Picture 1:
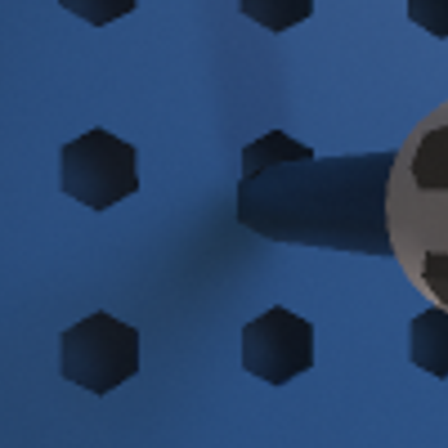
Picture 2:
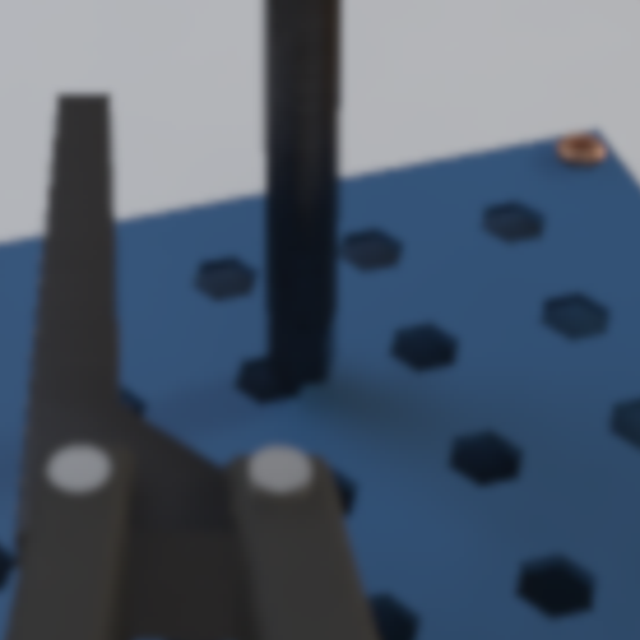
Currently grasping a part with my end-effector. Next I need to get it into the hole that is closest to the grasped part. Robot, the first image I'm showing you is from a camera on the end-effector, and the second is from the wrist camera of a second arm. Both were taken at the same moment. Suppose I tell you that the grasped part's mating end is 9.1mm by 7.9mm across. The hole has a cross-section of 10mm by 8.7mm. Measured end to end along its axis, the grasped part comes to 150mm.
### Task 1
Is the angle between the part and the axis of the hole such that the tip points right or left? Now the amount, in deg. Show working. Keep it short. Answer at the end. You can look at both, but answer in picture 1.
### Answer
Tip at (269, 201)
50 mm back along its center line: (394, 204)
If it were straight, that would be at (367, 204)
The difference has a component of 26.3 px right
At about 11.46 px/mm, that's 26.3 / 11.46 = 2.3 mm
Its back end leans asin(2.3 / 50) = 3° that way, so its tip points left
So: Left, 3°
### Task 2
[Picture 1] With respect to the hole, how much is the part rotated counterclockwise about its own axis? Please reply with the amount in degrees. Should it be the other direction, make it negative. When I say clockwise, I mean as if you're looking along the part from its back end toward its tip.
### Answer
-1
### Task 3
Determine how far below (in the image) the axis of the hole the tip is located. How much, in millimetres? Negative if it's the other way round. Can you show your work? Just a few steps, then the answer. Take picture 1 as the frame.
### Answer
Tip at (269, 201), hole at (277, 169)
Gap along the axis ≈ 2.0 mm
Pushed straight in, it lands at (266, 201)
Its miss has a component of 31.9 px down in the image
Scale that way ≈ 8.34 px/mm
Offset = 31.9 / 8.34 = 3.8 mm
So: 3.8
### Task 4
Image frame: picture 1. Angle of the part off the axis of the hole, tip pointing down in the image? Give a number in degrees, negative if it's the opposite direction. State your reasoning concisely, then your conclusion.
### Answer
Tip at (269, 201)
50 mm back along its center line: (394, 204)
If it were straight, that would be at (367, 204)
The difference has a component of 0.4 px up in the image
At about 11.77 px/mm, that's 0.4 / 11.77 = 0.0 mm
Its back end leans asin(0.0 / 50) = 0° that way
So: 0
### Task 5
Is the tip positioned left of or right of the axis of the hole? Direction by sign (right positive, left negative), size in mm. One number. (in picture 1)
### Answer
-1.4
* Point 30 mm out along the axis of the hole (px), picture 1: (329, 164)
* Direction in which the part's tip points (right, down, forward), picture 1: [-0.37, -0.01, 0.93]
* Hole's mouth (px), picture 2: (269, 378)
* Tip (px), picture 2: (301, 368)
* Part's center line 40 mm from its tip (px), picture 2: (302, 109)
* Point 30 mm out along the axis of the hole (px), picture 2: (271, 198)
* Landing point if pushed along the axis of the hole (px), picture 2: (300, 380)
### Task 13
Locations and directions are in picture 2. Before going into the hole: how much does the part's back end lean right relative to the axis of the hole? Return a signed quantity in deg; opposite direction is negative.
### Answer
-1
